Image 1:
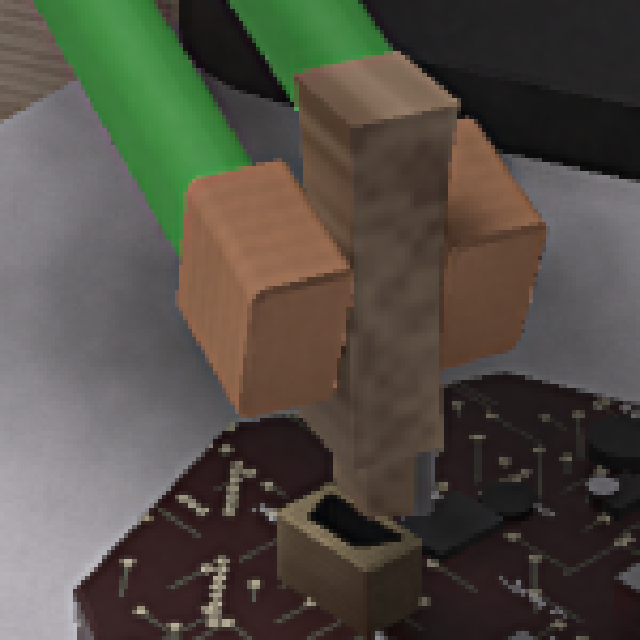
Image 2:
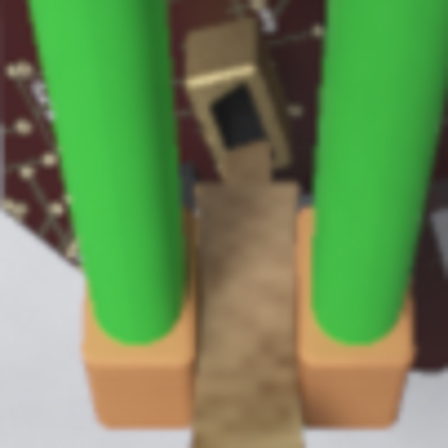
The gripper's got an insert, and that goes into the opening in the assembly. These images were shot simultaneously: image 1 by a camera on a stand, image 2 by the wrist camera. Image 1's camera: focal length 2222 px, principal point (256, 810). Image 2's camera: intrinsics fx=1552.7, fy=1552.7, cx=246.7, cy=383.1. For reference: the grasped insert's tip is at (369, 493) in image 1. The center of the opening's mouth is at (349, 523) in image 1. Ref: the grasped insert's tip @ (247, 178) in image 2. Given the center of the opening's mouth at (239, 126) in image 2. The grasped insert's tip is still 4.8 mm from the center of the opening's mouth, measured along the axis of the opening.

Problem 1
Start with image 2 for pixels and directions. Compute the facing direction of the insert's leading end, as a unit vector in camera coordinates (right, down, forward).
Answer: [0.00, -0.76, 0.65]
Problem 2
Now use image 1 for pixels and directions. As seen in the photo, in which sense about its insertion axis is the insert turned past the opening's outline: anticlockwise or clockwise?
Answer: clockwise
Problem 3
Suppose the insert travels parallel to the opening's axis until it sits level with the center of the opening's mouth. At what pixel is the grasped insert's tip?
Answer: (368, 536)
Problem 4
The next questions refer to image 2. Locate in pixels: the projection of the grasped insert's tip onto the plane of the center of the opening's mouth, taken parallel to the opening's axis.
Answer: (247, 146)
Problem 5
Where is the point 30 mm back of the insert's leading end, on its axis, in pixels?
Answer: (247, 410)
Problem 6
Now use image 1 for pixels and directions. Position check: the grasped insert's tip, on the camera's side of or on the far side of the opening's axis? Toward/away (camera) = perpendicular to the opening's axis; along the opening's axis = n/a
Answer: Camera's side
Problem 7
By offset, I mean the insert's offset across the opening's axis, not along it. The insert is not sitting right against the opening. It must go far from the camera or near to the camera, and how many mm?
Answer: Far from the camera, by 2 mm.
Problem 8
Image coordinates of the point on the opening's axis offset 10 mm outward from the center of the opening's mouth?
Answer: (350, 434)
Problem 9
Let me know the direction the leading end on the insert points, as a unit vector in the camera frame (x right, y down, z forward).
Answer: [0.02, 0.74, 0.67]
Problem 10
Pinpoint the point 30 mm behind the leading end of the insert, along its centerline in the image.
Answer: (374, 195)
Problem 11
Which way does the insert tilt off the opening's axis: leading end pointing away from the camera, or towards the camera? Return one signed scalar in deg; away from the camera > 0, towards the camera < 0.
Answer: 0
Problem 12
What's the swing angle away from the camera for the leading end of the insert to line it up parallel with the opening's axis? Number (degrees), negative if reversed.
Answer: 0
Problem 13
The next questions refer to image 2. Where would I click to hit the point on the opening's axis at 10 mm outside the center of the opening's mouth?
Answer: (239, 194)
